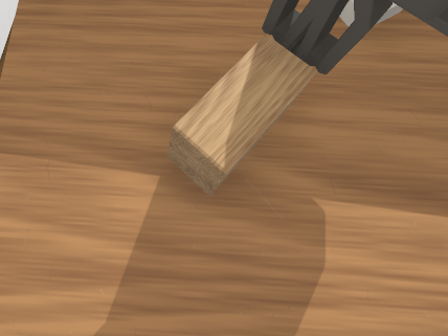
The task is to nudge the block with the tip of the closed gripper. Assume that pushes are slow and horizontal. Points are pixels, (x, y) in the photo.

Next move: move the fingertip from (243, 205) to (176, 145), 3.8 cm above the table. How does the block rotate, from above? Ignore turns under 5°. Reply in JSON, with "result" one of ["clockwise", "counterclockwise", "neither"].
{"result": "clockwise"}
